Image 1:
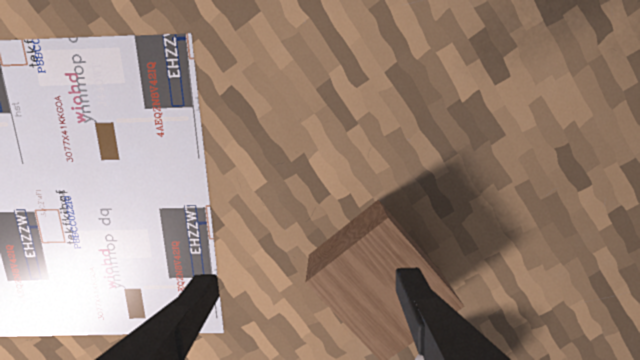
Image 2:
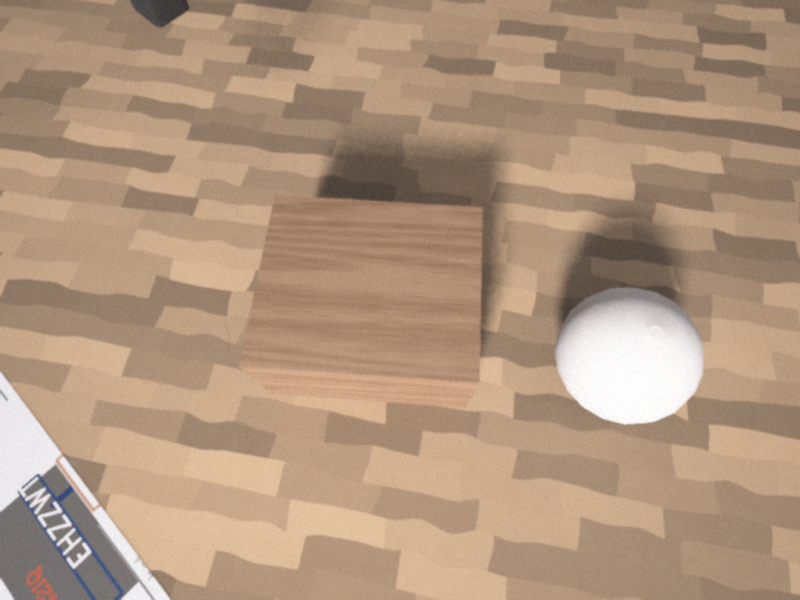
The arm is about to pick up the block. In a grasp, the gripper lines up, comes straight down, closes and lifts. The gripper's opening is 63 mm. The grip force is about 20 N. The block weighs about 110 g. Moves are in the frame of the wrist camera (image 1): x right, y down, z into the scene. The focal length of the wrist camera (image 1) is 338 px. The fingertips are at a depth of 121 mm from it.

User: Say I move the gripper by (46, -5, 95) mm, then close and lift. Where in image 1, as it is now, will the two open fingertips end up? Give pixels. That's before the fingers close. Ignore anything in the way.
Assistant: (334, 230) and (433, 227)

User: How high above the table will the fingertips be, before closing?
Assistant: 16 mm

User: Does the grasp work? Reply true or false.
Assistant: false
